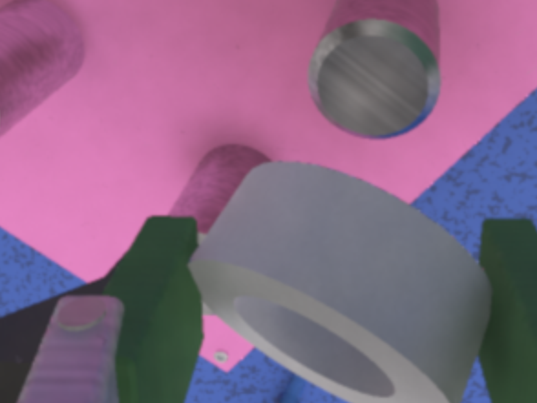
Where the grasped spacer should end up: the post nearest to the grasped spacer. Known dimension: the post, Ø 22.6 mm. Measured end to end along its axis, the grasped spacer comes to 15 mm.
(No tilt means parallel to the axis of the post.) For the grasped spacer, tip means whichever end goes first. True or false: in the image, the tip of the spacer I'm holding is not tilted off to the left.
True
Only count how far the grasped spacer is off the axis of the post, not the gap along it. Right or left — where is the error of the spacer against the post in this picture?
Right
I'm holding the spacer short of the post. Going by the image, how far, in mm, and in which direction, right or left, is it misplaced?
2.6 mm, right
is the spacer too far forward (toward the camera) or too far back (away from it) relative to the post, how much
too far back, 13.3 mm
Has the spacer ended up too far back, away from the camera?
Yes
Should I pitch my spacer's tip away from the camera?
Yes.
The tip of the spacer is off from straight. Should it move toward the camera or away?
away
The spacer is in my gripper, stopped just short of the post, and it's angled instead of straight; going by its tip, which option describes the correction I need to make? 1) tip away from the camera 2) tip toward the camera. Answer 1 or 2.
1
